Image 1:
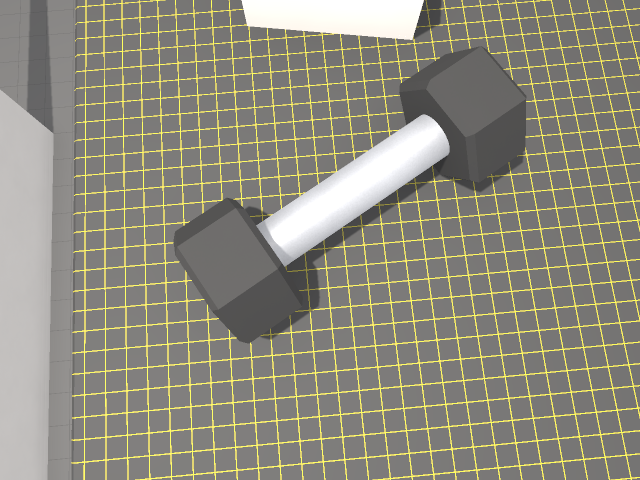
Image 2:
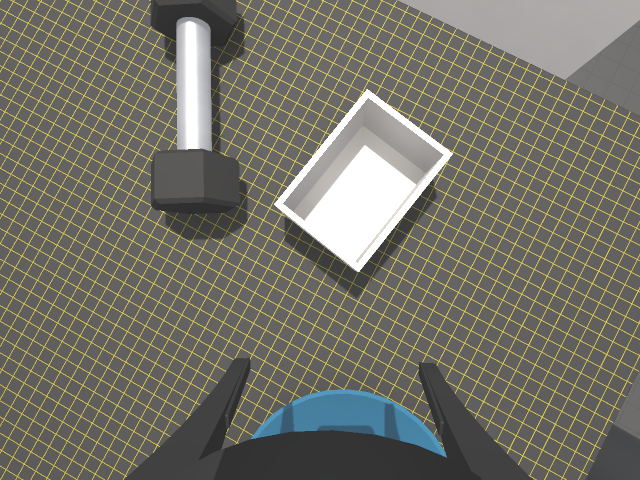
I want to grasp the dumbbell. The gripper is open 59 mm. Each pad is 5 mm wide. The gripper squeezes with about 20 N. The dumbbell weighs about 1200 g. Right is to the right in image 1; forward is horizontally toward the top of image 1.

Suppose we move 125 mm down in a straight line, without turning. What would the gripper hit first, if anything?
Nothing
